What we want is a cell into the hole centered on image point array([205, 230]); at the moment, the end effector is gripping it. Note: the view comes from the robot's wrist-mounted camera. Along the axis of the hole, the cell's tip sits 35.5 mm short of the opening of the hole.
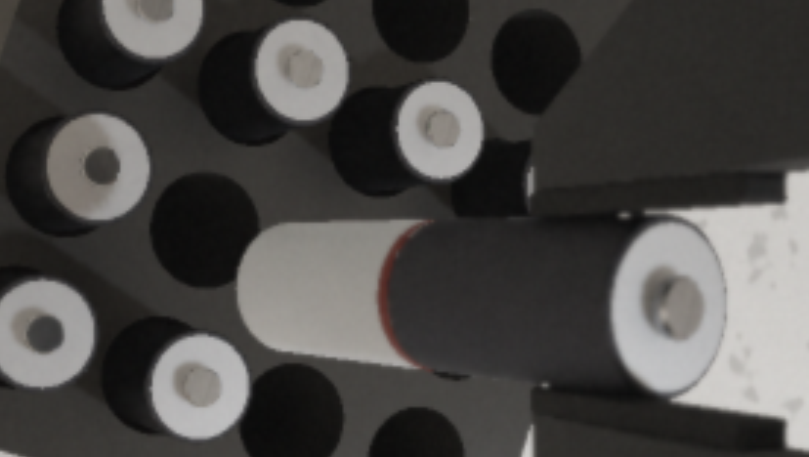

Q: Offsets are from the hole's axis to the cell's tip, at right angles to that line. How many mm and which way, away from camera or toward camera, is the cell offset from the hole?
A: 3.5 mm toward the camera.

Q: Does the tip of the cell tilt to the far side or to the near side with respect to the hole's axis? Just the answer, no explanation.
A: near side

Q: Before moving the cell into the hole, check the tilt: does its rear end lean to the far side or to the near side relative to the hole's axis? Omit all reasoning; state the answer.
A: far side
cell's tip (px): (288, 287)
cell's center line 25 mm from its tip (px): (443, 295)
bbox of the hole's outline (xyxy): [149, 171, 259, 288]
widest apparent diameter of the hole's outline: 117 px
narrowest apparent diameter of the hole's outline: 109 px
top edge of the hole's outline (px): (204, 171)
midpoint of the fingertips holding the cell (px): (549, 301)
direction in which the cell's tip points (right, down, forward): [-0.49, -0.02, 0.87]
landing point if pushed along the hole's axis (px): (183, 282)
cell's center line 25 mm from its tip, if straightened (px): (399, 291)
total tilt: 11.3 degrees
